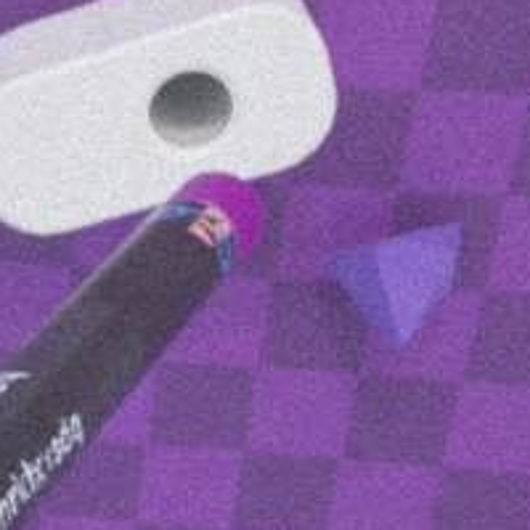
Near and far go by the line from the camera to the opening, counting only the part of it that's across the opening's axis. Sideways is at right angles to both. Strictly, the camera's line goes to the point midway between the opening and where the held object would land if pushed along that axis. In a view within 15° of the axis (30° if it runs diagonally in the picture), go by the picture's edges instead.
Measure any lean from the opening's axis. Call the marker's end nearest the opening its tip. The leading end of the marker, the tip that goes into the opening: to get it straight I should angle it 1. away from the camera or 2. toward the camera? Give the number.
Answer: 2

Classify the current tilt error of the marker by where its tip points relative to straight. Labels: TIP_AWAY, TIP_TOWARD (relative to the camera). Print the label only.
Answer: TIP_AWAY

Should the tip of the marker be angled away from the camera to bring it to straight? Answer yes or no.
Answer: no

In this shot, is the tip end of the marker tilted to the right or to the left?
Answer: It's tilted to the right.

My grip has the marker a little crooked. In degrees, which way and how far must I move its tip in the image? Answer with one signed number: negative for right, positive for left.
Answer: 19°

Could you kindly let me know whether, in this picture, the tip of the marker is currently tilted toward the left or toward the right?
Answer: The tip is tilted toward the right.
